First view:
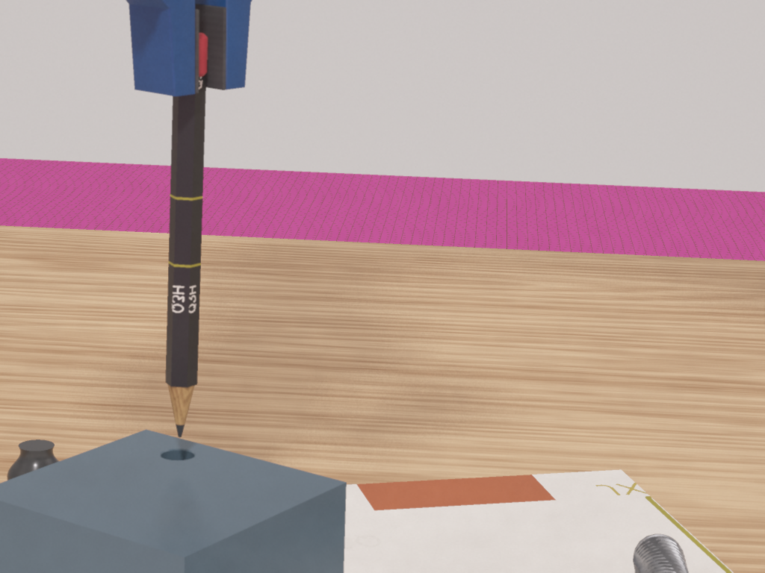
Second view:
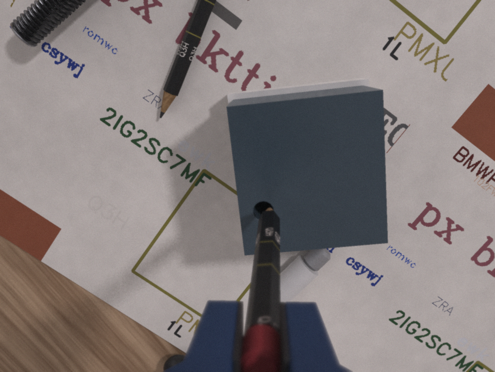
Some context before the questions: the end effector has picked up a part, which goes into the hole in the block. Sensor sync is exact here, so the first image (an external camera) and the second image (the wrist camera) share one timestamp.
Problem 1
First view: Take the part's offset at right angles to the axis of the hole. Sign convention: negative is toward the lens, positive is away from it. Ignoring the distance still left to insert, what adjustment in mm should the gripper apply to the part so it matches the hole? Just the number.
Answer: 4.9
